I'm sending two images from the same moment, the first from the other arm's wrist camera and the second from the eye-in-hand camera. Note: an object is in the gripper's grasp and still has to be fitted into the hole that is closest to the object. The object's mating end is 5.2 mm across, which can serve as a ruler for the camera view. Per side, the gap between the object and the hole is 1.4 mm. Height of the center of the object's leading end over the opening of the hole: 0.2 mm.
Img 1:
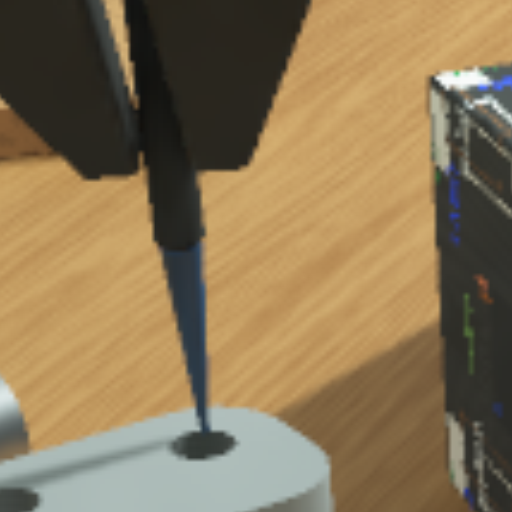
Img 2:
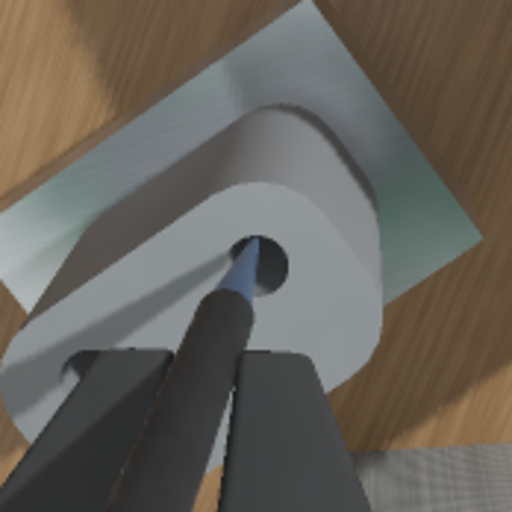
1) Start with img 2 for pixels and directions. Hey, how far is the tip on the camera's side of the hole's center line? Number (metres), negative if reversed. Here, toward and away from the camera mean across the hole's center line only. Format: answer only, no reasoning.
0.003
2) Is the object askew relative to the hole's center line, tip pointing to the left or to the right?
Right
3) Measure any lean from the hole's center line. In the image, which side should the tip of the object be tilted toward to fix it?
Left
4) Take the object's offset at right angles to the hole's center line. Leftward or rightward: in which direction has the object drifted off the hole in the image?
Leftward
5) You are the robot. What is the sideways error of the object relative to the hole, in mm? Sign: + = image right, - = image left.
-1 mm
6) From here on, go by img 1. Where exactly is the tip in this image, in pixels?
(205,431)
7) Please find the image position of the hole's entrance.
(202,444)
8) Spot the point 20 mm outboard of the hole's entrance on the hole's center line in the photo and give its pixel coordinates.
(188,290)
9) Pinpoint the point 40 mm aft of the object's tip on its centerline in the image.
(164,116)
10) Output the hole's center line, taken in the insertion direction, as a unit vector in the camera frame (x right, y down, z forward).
[0.08, 0.93, 0.35]
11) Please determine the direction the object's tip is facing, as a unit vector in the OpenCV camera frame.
[0.12, 0.94, 0.33]
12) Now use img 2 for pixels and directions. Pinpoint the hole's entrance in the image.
(256,266)
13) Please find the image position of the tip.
(255,240)
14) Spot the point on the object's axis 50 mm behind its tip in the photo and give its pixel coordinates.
(181,428)
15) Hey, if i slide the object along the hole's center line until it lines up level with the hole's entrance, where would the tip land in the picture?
(255,240)
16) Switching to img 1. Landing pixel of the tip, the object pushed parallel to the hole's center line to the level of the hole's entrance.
(205,432)
